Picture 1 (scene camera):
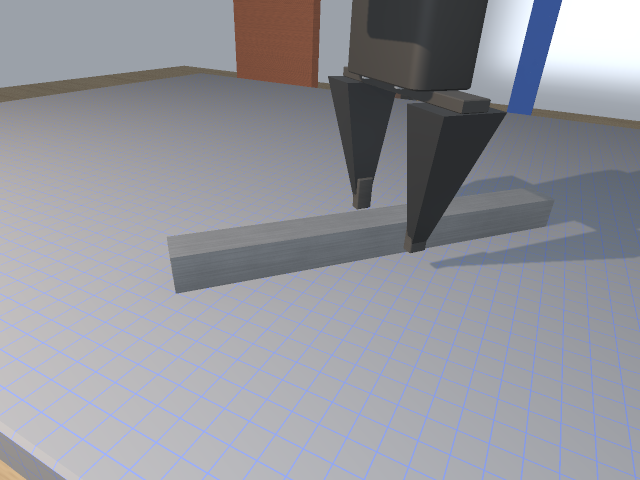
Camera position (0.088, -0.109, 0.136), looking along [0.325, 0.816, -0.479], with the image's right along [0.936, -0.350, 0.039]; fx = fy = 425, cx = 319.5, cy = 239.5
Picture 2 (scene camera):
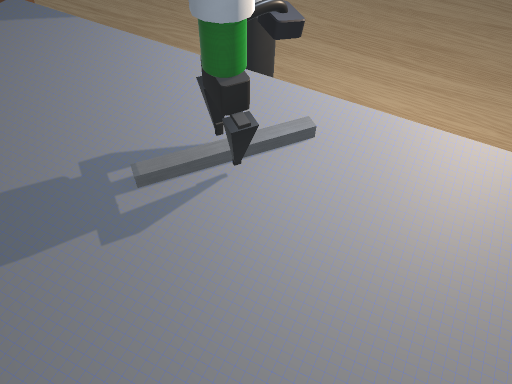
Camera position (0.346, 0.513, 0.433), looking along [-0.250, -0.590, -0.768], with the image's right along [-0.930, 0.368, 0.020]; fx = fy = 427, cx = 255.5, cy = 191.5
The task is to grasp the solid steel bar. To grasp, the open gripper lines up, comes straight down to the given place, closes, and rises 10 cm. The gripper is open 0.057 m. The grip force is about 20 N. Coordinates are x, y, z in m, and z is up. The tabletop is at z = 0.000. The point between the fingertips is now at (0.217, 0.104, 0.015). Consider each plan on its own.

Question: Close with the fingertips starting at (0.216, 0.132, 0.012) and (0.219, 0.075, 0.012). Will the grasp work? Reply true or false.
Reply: true

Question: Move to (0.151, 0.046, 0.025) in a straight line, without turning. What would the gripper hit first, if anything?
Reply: The solid steel bar

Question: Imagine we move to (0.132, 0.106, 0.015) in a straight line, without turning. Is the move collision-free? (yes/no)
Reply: yes

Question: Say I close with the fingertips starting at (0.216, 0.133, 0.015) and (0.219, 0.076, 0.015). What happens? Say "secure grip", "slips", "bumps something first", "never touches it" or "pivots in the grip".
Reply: secure grip

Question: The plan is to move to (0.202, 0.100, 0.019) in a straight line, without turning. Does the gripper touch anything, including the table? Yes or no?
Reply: No

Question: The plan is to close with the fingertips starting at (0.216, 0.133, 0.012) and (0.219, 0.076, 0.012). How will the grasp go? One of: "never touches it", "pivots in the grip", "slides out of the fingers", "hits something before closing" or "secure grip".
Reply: secure grip

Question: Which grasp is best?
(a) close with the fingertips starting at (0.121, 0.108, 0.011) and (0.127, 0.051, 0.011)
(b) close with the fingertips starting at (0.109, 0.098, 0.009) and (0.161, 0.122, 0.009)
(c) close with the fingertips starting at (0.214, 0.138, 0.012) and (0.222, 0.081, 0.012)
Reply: (c)

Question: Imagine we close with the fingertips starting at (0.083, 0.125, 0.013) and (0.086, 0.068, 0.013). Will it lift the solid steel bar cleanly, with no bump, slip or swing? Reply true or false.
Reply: false

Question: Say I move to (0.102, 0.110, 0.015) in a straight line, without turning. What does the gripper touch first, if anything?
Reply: Nothing

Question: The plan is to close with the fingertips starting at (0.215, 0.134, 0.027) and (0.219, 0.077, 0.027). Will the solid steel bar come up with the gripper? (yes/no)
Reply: no

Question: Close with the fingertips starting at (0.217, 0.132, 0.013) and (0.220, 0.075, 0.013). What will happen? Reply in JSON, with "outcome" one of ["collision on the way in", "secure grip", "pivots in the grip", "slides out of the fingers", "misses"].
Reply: {"outcome": "secure grip"}
